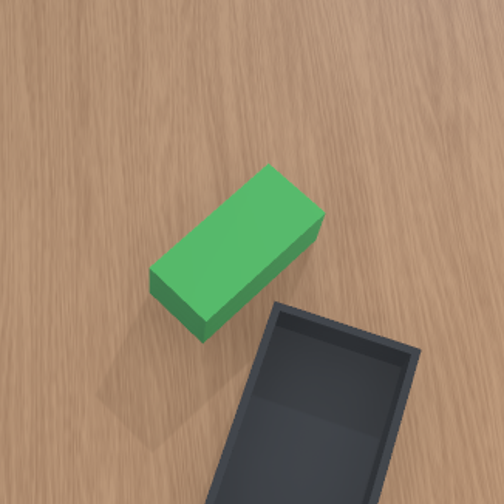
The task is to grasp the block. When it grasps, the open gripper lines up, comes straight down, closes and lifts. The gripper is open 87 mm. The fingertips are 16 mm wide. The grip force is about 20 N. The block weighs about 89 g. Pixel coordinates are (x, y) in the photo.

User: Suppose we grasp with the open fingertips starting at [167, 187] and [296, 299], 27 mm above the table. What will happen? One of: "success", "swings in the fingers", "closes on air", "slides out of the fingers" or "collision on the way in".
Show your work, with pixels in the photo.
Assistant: Way in: clear.
The fingers overlap it by 4 mm from their tips.
Width at the pads: 38 mm
Once gripped, the pads press on it head-on.
Weight: about 89 g
Center of mass: [235, 253], 2 mm horizontally from the middle of where it's gripped
The pads can hold that.
Answer: success
